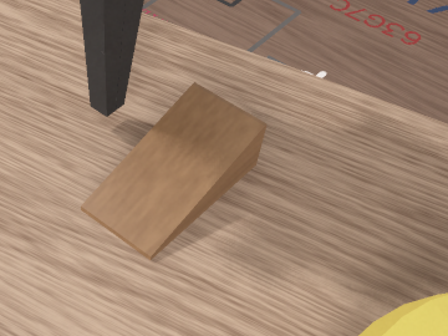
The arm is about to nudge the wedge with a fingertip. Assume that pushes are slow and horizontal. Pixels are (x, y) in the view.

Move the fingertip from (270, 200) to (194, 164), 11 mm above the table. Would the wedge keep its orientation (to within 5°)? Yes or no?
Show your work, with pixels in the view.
In the view, it goes mostly left.
The center of mass is at (187, 161).
The push's line passes through the center of mass.
Pushing left, through the center of mass, slides it with almost no turn.
Answer: Yes
